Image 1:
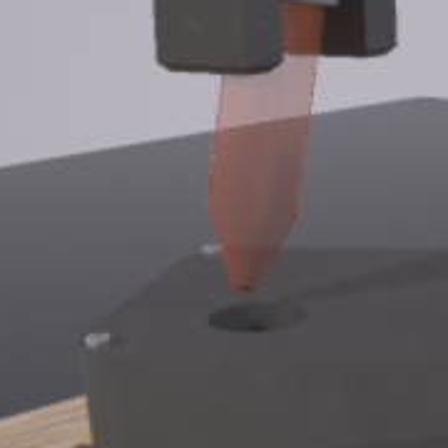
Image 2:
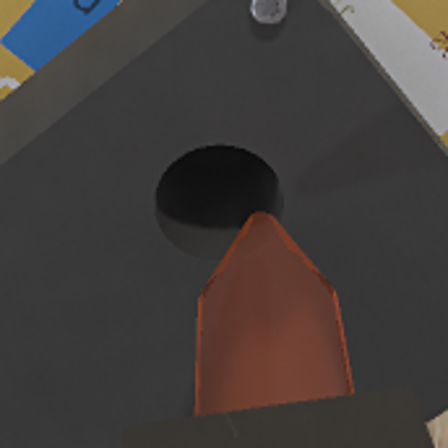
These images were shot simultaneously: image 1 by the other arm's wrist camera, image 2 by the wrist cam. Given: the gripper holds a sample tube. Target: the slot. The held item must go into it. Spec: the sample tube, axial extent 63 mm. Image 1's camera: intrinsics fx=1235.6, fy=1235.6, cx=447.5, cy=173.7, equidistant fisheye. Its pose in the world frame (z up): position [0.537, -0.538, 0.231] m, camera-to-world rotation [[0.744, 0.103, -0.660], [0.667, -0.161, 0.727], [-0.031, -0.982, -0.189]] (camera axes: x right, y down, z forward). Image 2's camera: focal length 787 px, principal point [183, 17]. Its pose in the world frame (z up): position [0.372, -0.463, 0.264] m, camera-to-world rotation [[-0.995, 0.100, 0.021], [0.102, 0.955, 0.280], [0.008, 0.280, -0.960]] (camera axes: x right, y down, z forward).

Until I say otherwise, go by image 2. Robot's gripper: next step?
Tilt the sample tube's rear end 4.1° right and 10.0° to the near side, pivoting on its tip. Shift the sample tube 5.3 mm left and 1.7 mm to the near side. Then push it straight in.
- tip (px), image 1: [243, 289]
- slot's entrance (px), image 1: [257, 316]
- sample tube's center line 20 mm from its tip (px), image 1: [255, 179]
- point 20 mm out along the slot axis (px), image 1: [250, 206]
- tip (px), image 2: [261, 224]
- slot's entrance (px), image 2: [218, 204]
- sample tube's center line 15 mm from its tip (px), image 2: [268, 312]
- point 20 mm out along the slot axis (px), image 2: [227, 293]
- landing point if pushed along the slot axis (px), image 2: [258, 209]
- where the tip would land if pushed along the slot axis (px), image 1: [244, 309]
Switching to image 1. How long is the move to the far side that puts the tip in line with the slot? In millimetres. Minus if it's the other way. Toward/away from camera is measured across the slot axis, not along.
-5.2
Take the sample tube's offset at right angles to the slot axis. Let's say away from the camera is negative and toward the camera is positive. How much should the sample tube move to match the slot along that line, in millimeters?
+5.2 mm
